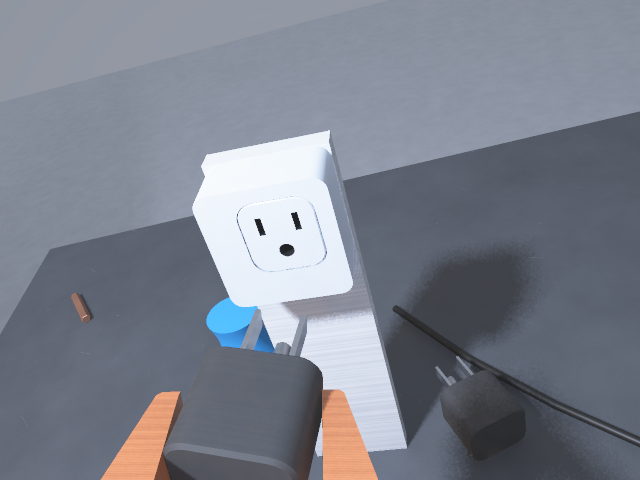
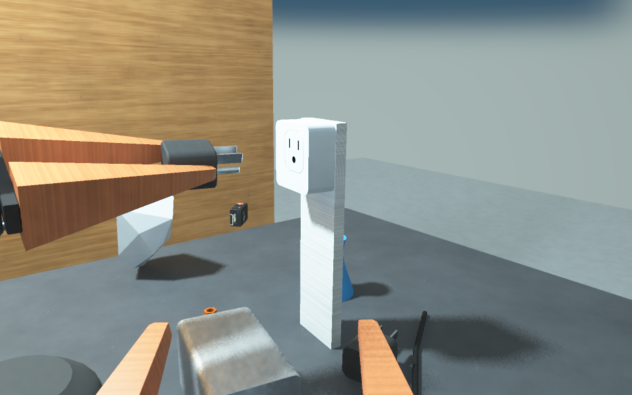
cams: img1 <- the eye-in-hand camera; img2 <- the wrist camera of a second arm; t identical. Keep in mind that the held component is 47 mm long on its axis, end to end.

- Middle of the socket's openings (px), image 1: [282, 236]
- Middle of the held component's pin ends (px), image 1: [282, 332]
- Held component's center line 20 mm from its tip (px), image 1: [264, 389]
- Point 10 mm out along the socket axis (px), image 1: [278, 254]
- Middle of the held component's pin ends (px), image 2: [239, 161]
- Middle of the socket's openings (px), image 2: [293, 151]
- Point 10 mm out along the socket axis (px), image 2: [281, 152]
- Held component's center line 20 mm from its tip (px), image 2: [208, 163]
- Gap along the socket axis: 43.8 mm
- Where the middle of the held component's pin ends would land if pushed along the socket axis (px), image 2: [297, 156]
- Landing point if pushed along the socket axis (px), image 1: [297, 240]
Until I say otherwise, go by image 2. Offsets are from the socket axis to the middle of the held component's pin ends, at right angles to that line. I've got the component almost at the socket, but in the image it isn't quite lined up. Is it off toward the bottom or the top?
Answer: bottom
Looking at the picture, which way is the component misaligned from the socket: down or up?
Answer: Down
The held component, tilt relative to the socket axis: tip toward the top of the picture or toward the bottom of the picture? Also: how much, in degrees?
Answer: 1.3 degrees down
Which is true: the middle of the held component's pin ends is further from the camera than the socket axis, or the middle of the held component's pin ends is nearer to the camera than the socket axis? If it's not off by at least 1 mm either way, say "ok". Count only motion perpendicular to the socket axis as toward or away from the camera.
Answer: Nearer
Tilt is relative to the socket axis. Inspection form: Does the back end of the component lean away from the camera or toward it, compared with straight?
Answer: The back end leans 7.5° away from the camera.
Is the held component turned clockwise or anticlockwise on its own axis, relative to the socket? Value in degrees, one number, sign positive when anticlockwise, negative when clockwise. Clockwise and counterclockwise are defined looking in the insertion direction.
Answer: -13.1
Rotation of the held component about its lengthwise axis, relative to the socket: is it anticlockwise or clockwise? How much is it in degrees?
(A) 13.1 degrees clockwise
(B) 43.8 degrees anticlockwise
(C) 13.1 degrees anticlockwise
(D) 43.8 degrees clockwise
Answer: A
